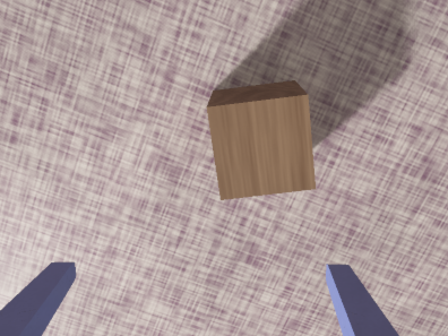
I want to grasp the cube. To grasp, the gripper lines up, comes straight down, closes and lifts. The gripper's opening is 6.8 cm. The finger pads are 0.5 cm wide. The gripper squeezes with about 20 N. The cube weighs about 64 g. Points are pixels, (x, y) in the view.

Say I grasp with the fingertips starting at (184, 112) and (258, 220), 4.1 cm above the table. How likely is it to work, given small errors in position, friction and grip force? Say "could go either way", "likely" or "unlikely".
unlikely
